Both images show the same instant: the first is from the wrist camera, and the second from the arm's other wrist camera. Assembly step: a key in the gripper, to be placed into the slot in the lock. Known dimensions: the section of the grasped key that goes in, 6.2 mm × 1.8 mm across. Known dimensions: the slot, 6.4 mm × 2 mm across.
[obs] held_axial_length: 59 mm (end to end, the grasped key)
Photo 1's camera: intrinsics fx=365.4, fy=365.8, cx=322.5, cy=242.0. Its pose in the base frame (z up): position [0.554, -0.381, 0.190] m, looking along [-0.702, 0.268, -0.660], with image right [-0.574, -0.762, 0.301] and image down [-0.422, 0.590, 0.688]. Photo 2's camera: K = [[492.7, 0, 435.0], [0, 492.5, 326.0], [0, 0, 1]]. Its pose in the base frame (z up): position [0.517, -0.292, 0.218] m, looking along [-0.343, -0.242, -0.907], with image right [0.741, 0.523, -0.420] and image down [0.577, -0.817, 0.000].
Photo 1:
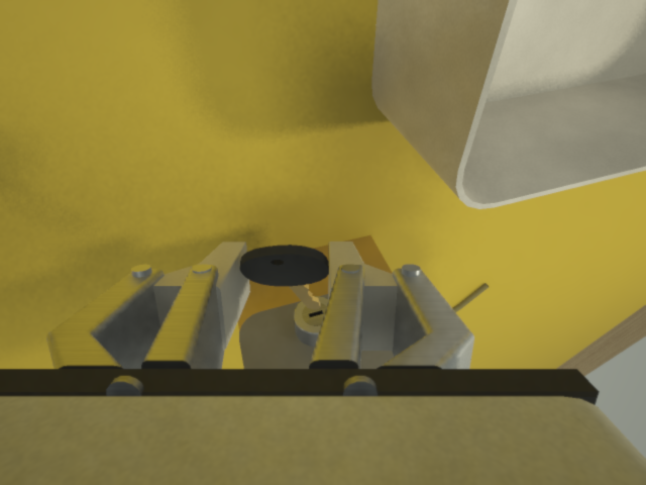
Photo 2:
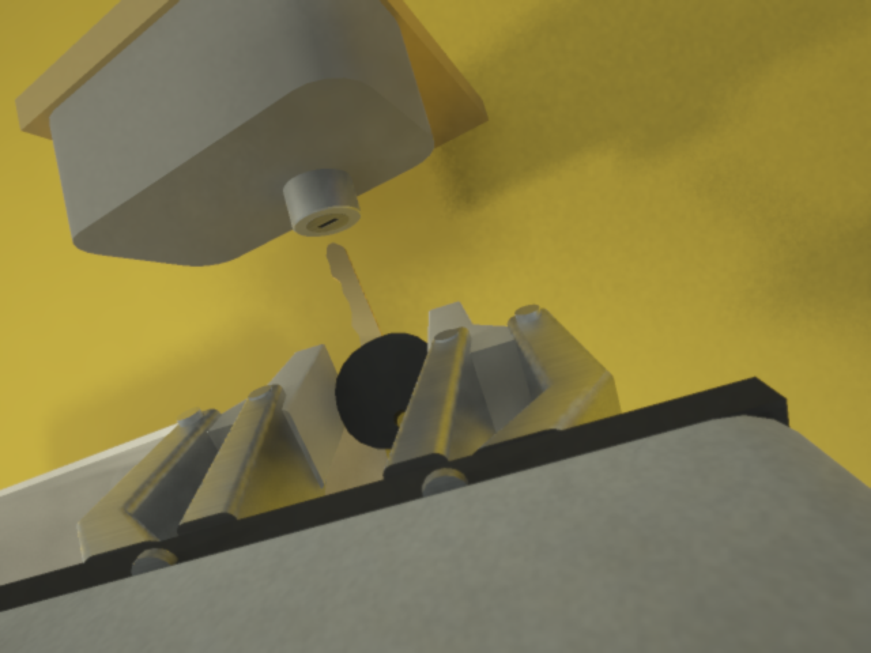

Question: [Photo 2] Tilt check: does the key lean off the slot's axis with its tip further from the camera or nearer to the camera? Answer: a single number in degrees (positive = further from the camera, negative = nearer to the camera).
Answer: 21
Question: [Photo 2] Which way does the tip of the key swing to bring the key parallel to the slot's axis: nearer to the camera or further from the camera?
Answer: nearer
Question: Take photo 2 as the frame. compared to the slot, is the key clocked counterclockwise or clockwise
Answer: clockwise
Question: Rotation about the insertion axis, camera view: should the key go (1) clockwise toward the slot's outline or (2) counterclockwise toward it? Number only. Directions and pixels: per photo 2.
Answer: 2
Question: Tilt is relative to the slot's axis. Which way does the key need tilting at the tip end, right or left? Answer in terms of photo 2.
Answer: Right
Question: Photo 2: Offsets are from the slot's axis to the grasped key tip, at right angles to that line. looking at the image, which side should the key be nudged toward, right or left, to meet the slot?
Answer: right
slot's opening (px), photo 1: (315, 313)
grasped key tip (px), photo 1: (316, 307)
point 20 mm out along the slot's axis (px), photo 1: (315, 286)
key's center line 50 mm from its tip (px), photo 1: (281, 262)
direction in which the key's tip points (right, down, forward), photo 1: [0.19, 0.42, 0.89]
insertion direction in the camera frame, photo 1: [0.00, 0.69, 0.72]
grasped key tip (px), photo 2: (331, 245)
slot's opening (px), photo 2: (327, 223)
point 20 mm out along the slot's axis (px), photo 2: (346, 290)
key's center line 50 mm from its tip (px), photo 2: (397, 404)
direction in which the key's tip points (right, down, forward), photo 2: [-0.40, -0.80, 0.45]
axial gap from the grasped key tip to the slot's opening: 7 mm
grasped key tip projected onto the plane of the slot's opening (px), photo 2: (325, 222)
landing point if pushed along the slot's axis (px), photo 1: (316, 316)
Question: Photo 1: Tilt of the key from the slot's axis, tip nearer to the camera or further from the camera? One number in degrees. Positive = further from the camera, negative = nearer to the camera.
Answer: 18
